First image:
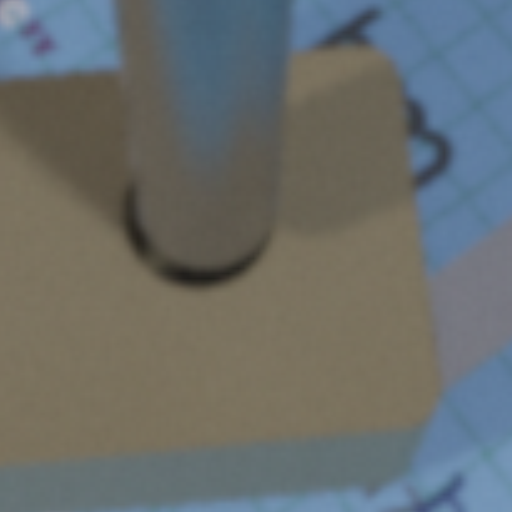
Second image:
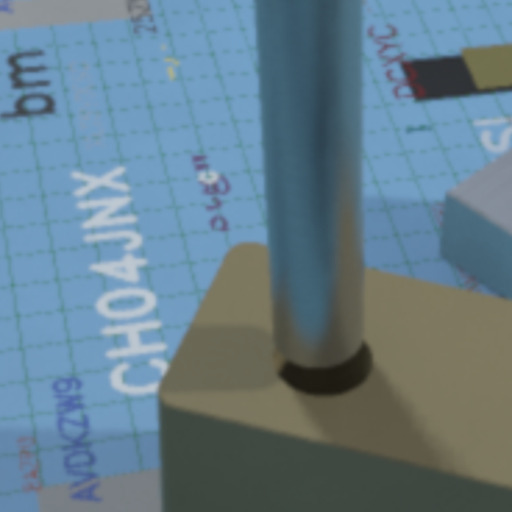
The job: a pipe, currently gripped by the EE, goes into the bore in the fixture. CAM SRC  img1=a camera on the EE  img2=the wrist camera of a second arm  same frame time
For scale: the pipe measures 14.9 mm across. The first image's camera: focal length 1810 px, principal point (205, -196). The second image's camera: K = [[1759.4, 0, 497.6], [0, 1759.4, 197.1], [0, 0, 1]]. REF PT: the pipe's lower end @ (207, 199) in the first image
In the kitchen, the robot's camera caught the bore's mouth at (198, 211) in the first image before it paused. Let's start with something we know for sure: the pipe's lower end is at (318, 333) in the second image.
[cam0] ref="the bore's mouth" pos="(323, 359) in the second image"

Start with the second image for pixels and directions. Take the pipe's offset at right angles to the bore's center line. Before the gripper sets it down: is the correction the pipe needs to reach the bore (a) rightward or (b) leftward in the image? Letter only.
a

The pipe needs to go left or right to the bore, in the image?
Right

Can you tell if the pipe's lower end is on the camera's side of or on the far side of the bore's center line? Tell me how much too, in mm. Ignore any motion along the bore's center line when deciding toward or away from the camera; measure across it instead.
0.5 mm to the far side

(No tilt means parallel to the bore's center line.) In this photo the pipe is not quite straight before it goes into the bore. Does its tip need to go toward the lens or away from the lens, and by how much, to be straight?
Toward the lens, 2.6°

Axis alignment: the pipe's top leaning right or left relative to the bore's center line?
Left

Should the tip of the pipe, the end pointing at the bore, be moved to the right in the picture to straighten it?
No

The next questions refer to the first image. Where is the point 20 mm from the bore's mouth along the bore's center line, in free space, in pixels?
(189, 159)

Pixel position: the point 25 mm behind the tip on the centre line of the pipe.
(205, 113)

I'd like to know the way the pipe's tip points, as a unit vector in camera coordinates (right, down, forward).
[0.01, 0.51, 0.86]

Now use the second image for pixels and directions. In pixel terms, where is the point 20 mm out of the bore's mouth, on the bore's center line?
(327, 271)

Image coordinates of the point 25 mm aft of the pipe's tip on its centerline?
(315, 223)

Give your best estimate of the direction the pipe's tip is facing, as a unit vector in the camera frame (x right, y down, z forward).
[-0.05, 0.73, 0.68]

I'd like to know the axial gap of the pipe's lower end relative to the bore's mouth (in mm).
5.6

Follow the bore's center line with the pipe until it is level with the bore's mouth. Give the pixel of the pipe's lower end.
(317, 357)

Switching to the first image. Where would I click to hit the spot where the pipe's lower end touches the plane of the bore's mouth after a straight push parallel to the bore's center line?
(209, 212)

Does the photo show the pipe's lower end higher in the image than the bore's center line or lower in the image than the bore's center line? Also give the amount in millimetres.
0.2 mm lower
